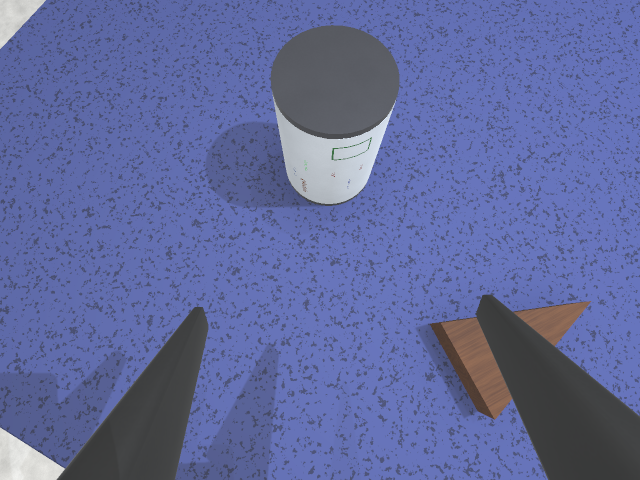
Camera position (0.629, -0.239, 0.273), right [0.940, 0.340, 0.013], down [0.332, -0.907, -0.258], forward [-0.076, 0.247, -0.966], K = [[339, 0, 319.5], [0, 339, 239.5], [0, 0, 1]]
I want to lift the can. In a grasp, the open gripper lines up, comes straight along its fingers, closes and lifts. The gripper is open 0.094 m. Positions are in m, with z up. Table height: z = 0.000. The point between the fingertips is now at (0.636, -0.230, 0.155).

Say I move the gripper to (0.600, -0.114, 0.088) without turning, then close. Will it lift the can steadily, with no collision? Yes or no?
Yes

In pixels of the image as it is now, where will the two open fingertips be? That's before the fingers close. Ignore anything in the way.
(265, 121) and (415, 116)

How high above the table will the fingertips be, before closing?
0.088 m

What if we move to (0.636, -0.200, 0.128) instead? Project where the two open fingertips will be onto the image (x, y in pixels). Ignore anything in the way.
(253, 252) and (466, 244)

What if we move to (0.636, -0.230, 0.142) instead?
(216, 317) and (463, 307)

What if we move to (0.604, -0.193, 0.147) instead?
(176, 199) and (412, 190)

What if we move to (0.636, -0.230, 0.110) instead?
(235, 320) and (434, 311)

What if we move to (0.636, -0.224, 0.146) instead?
(220, 301) and (471, 290)

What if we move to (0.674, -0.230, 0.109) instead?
(311, 348) and (511, 339)

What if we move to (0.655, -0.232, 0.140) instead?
(261, 339) and (507, 328)
